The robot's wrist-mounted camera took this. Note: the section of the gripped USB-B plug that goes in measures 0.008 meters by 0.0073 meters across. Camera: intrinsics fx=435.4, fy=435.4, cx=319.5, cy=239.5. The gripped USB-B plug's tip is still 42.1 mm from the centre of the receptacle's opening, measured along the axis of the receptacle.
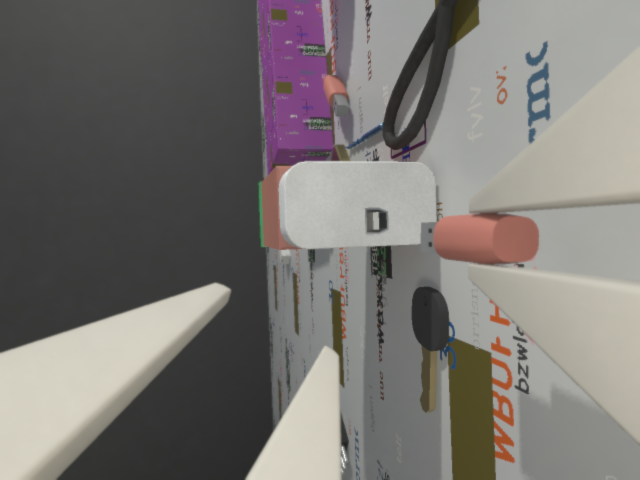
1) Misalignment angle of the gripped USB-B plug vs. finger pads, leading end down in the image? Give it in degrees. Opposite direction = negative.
0
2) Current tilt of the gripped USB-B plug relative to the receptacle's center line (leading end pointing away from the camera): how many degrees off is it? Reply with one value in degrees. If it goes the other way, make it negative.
0
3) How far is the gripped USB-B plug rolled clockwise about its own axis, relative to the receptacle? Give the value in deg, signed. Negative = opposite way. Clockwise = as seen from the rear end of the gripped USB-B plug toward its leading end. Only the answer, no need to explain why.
3
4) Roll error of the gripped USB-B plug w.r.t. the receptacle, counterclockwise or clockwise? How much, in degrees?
3° clockwise
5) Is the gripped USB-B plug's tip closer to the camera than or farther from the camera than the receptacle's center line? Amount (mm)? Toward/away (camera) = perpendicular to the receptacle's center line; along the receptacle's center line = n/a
0.0 mm
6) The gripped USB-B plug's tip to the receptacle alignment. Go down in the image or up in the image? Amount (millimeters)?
5.7 mm up
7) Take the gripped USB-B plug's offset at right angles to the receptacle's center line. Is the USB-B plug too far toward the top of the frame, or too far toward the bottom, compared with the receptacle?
Too far toward the bottom
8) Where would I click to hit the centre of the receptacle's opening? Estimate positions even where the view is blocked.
(376, 220)
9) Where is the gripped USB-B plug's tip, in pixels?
(432, 237)
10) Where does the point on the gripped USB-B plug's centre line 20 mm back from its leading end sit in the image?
(474, 238)
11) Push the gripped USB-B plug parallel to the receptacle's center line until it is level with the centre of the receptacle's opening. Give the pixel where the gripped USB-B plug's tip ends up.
(377, 236)
